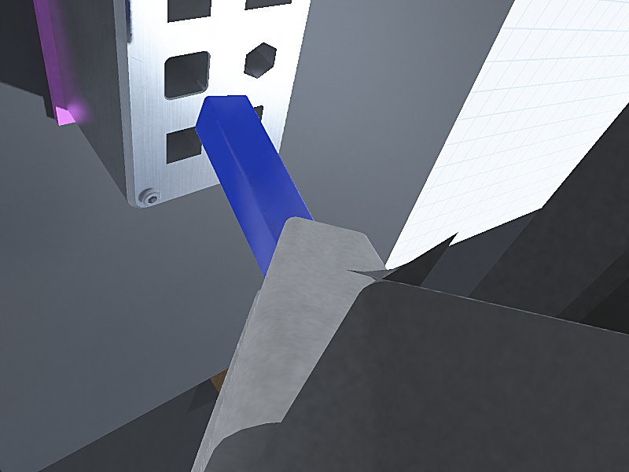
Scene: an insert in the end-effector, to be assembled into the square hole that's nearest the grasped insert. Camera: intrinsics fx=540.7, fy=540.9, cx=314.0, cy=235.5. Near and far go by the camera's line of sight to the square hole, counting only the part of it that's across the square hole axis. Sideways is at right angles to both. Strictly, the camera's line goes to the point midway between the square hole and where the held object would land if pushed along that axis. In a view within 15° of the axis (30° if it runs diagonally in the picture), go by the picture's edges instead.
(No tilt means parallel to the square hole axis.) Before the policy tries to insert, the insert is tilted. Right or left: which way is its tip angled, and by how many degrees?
Right, 11.2 degrees
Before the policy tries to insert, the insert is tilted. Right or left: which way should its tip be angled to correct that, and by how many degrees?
Left, 11.2 degrees
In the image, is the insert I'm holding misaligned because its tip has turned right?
Yes
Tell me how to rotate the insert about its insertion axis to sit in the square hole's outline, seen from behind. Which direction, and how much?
Counterclockwise, 8.1 degrees
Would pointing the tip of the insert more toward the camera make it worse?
Yes
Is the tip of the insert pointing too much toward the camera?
Yes
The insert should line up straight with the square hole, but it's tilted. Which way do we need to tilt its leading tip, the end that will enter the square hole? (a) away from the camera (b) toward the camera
a
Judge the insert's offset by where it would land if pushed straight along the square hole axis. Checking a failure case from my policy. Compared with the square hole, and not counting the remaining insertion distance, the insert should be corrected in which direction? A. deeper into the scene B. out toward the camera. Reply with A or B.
A
